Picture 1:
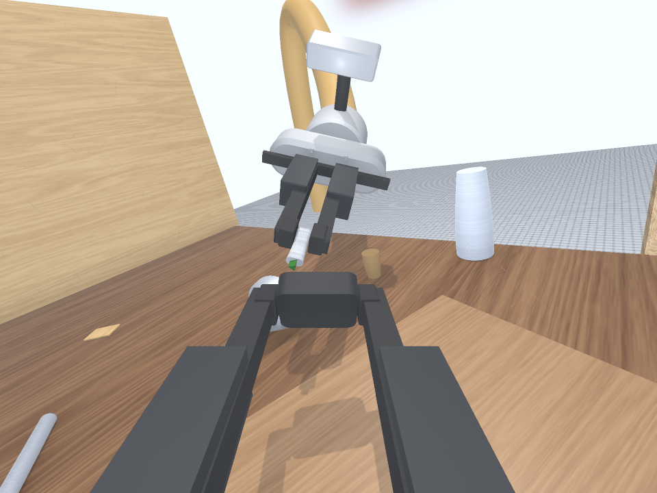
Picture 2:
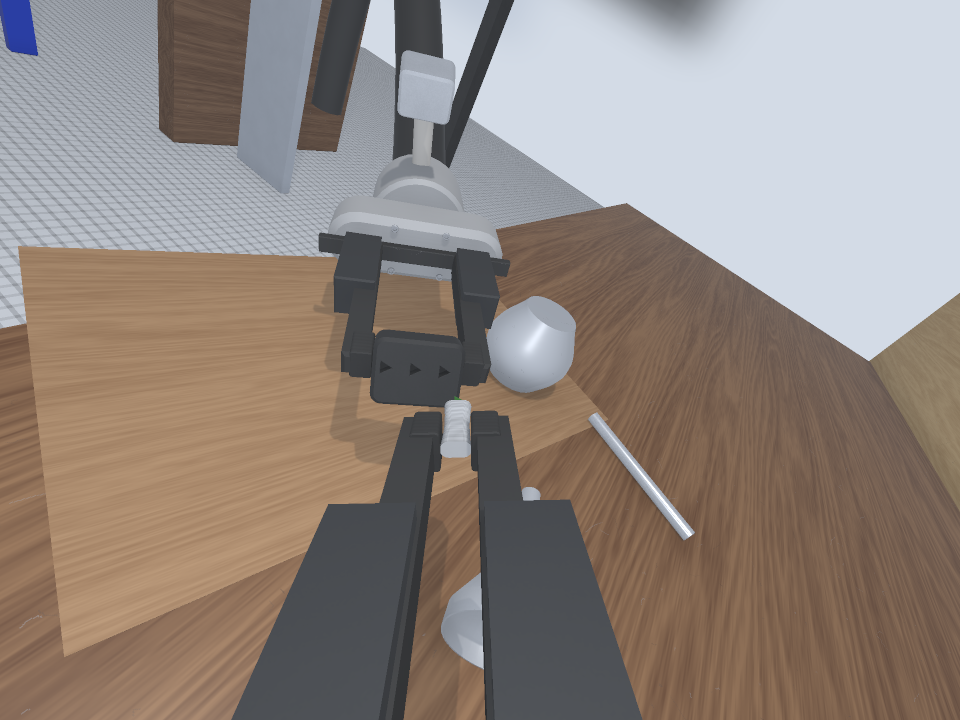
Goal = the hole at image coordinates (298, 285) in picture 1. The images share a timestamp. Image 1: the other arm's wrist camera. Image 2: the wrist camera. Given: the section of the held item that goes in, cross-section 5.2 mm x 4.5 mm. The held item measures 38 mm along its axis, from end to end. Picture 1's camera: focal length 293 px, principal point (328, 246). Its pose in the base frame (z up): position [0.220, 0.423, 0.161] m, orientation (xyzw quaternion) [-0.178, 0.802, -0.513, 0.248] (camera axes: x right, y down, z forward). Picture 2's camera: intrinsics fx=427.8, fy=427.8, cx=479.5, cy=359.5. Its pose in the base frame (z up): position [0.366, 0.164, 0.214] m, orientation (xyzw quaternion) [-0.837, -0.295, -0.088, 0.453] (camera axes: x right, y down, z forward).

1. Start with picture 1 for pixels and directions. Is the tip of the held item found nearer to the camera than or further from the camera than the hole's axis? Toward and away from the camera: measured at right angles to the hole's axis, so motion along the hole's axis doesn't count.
further
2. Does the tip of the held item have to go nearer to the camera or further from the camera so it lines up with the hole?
nearer
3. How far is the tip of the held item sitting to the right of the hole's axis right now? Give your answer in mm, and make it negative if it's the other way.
-4.7
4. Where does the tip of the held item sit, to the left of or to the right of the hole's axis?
left
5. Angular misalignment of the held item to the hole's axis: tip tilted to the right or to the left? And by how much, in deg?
9 deg left
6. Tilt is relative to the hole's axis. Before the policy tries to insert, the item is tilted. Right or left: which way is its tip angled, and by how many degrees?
Left, 9 degrees
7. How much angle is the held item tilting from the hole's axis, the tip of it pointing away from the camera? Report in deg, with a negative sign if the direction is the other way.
-3
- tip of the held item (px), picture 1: (292, 267)
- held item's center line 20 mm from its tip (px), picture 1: (299, 247)
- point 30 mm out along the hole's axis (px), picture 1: (301, 248)
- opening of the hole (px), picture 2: (442, 372)
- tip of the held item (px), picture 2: (458, 401)
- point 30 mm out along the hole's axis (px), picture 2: (450, 397)
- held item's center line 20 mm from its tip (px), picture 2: (457, 424)
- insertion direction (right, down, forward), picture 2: [-0.18, -0.31, 0.93]
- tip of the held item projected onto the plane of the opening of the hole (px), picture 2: (452, 385)
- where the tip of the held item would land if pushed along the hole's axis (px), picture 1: (289, 292)
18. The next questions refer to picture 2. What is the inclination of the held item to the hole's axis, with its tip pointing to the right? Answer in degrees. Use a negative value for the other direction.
9
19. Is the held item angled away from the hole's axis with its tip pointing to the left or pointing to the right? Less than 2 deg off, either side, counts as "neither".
right
